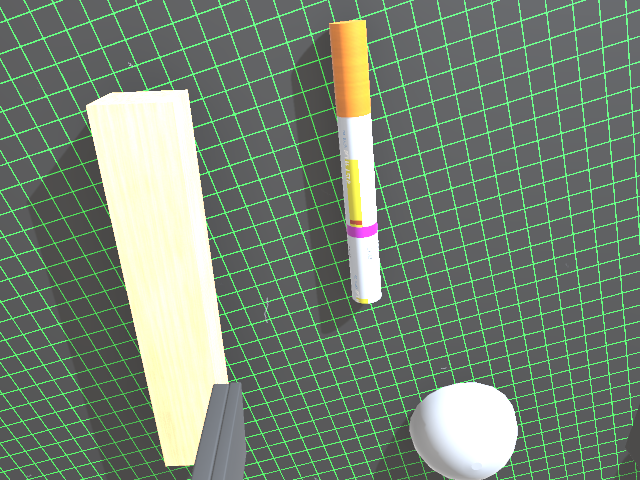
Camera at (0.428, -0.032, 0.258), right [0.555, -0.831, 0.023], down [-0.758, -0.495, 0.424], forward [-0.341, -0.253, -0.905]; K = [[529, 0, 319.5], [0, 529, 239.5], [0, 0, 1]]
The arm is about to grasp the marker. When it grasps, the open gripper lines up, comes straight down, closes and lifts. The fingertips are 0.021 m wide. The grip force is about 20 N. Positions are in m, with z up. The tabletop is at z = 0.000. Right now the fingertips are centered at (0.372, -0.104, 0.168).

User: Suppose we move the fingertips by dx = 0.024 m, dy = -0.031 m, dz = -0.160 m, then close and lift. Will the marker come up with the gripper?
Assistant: No.
